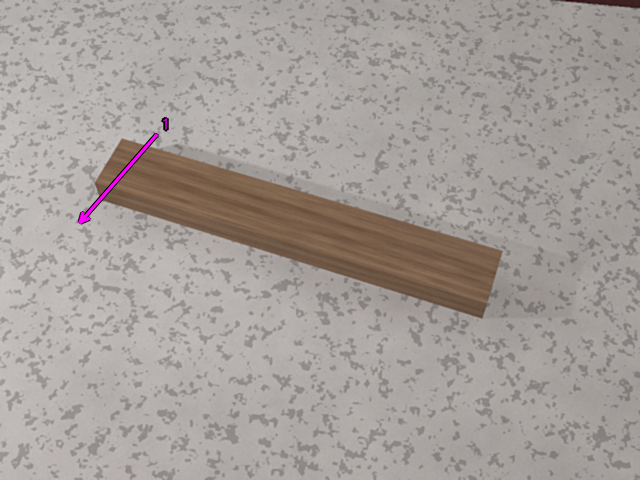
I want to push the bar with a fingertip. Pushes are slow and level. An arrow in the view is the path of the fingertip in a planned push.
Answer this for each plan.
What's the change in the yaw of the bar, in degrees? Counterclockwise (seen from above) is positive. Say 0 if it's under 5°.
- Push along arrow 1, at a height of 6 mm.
21
